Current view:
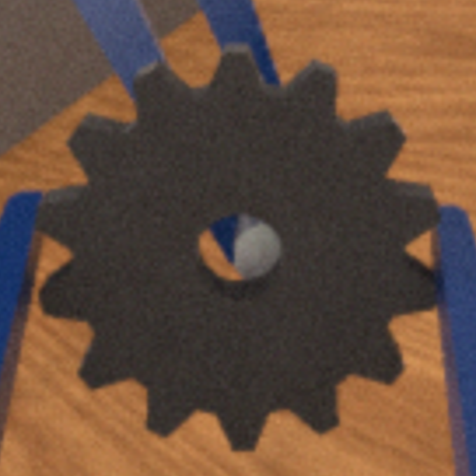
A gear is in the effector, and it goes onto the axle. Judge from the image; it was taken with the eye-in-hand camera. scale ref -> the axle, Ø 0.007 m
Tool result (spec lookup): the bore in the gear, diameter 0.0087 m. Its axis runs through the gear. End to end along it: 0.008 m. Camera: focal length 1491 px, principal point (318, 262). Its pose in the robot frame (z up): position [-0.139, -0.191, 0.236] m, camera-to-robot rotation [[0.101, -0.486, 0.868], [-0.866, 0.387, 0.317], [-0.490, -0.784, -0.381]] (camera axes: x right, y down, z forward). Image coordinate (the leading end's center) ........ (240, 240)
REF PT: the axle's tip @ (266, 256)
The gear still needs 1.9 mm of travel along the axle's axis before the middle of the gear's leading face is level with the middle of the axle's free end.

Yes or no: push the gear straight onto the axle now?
No. Swing the gear's tail end 3.0° toward the top of the picture, pivoting on its leading end. Move the gear 3 mm to the right and 2 mm toward the bottom of the picture. Then push it straight on.
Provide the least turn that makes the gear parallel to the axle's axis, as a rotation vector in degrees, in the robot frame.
[0, 3, 1]
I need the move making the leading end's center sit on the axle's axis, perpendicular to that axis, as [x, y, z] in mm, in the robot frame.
[-0.3, -1.4, -3.1]
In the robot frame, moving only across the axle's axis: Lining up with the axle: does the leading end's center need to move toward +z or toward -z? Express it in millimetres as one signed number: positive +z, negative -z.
-3
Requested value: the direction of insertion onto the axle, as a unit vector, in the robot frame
[0.94, 0.26, -0.21]
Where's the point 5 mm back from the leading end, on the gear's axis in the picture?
(239, 251)
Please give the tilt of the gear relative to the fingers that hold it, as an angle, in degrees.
24.5
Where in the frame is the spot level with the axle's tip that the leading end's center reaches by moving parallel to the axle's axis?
(240, 237)
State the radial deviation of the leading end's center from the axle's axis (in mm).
3
